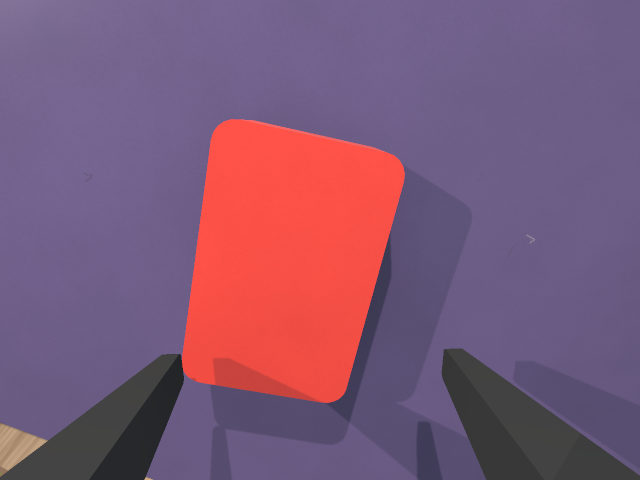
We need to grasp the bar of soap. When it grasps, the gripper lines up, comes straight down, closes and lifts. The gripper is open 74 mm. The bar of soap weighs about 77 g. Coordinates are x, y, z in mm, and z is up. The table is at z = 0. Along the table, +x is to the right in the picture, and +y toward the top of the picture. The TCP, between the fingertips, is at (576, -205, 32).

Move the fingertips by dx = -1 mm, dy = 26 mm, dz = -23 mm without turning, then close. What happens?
It's held firmly, and lifts cleanly.

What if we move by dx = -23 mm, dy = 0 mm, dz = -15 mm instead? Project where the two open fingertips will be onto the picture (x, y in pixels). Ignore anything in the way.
(124, 338) and (355, 334)

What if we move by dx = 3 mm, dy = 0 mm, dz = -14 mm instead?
(205, 339) and (435, 334)

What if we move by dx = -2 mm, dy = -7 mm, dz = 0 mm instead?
(179, 387) and (435, 382)

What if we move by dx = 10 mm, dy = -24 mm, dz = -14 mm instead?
(232, 403) and (451, 398)

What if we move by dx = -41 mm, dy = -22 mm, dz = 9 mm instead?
(29, 457) and (298, 451)

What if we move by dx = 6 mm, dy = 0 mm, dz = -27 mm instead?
(224, 319) and (435, 315)
